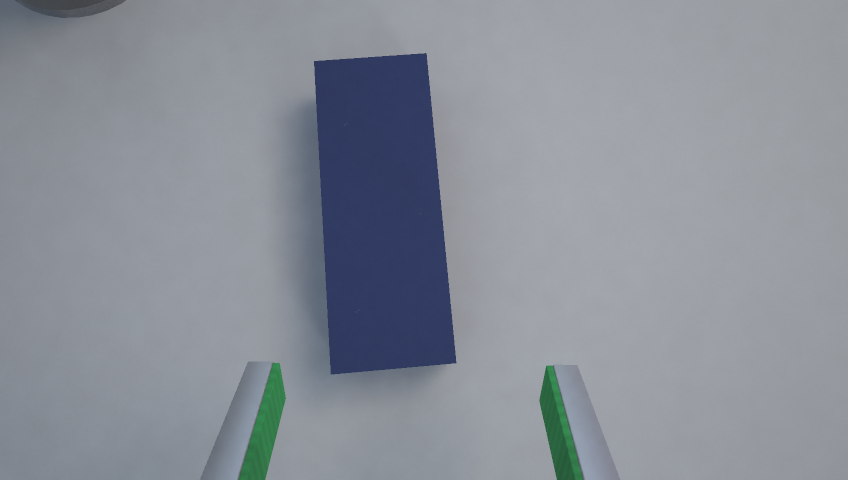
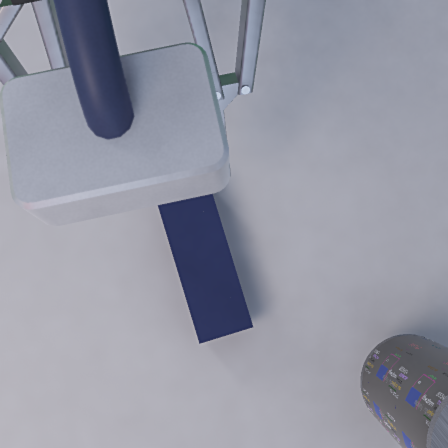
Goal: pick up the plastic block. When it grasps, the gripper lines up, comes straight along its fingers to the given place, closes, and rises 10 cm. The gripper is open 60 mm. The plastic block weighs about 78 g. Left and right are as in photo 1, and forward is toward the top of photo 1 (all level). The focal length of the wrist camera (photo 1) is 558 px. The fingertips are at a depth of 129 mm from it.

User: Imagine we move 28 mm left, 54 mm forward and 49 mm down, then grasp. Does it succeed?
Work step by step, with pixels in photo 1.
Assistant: Open fingertips: (238, 206) and (418, 208)
Their height above the table: 8 mm
Way in: a finger hits the plastic block at (424, 274).
Answer: No.

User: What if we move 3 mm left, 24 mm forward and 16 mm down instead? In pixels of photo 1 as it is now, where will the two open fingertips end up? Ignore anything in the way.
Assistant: (290, 283) and (515, 286)

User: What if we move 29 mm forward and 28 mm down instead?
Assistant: (309, 270) and (515, 273)
